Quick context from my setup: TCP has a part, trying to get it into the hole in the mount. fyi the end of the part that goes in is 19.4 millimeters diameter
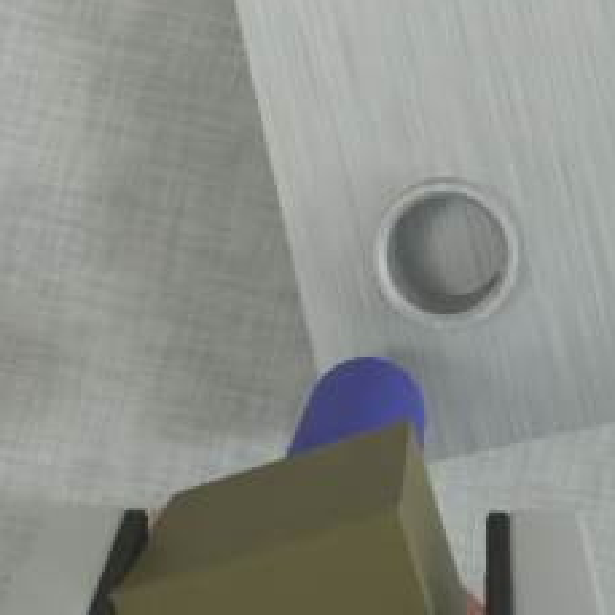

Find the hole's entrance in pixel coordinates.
(443, 256)
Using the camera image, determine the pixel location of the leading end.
(365, 417)
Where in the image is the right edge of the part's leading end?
(425, 417)
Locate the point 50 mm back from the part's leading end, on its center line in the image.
(341, 520)
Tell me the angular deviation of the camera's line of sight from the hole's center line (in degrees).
10°
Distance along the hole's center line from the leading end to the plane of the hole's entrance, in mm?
Hard to tell from nearly end-on: roughly 4 to 29 mm. A look from the side would settle it.
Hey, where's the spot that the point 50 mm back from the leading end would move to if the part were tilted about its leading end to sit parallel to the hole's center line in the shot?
(310, 521)
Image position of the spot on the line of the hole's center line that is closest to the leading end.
(439, 263)
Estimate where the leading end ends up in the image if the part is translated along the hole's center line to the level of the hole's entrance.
(372, 405)
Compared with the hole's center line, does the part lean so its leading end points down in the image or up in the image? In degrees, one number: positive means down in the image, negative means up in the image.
0
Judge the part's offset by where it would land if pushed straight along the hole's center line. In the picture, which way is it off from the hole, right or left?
left
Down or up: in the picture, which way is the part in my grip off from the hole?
down
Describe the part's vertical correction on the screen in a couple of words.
Move it up
